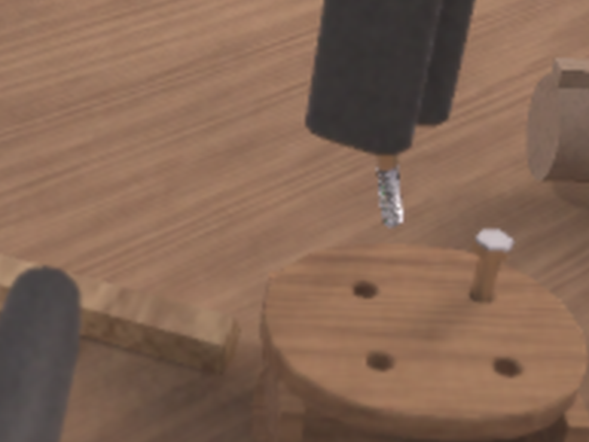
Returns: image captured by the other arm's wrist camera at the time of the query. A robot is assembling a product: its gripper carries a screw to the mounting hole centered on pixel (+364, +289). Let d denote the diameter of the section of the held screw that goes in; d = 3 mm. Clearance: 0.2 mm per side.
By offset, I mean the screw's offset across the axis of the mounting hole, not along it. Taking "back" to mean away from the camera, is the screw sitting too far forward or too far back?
too far back
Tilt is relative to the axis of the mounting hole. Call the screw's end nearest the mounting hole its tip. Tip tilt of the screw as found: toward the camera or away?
As found, the tip is tilted 26° away from the camera.
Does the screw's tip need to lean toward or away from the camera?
It needs to lean toward the camera.
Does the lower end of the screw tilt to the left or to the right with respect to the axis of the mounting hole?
Right
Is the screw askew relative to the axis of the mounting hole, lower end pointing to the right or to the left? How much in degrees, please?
8 degrees right
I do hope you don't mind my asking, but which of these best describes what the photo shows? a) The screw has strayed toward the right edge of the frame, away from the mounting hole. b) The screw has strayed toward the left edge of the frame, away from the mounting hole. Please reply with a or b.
a
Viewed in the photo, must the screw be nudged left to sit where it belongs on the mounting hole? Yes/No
Yes
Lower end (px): (391, 219)
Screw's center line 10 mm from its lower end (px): (388, 181)
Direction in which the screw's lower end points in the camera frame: [0.25, 0.54, 0.80]
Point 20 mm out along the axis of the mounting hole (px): (384, 165)
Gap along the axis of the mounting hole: 2.3 mm
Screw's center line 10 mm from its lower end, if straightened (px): (401, 161)
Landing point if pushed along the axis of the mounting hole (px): (389, 232)
